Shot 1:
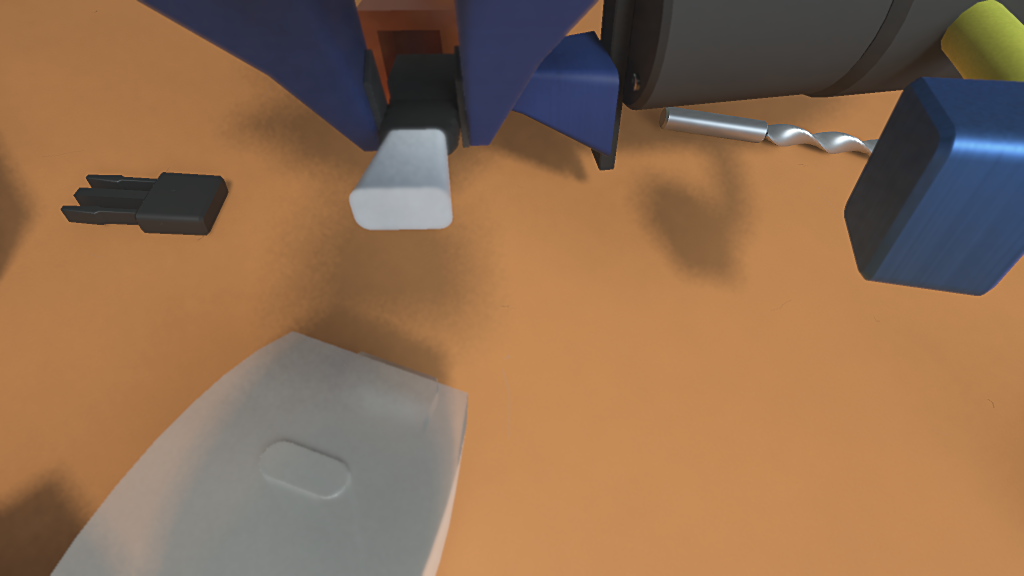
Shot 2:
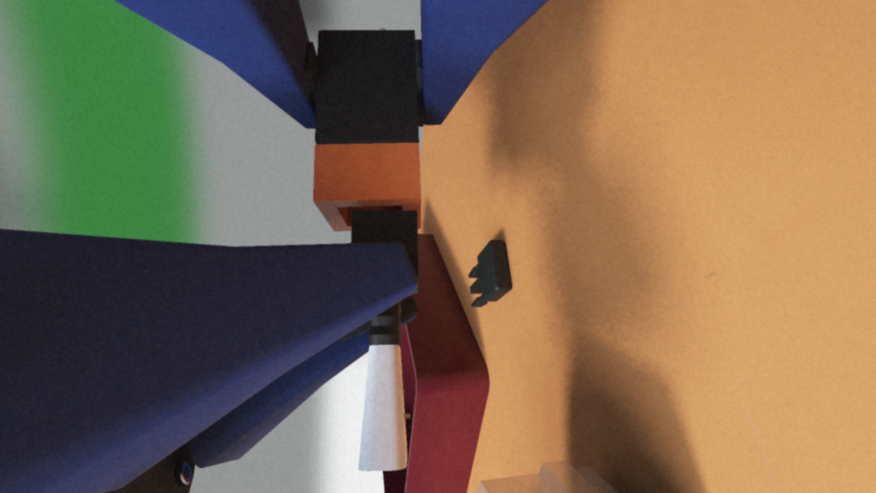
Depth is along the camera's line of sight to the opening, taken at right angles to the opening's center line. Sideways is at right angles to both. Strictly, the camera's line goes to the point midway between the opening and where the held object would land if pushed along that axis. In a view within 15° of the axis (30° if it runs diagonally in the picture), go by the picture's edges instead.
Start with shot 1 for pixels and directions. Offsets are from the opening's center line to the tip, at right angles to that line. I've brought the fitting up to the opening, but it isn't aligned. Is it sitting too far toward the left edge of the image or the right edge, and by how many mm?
The right edge, 5.8 mm
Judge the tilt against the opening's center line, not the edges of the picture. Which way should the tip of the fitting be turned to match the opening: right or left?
Right
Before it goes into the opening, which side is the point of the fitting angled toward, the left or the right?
It's angled toward the left.
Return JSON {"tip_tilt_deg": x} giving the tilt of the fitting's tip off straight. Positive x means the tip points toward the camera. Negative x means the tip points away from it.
{"tip_tilt_deg": -3}
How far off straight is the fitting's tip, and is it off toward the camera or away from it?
3°, away from the camera
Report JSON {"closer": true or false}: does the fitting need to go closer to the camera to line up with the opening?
{"closer": true}
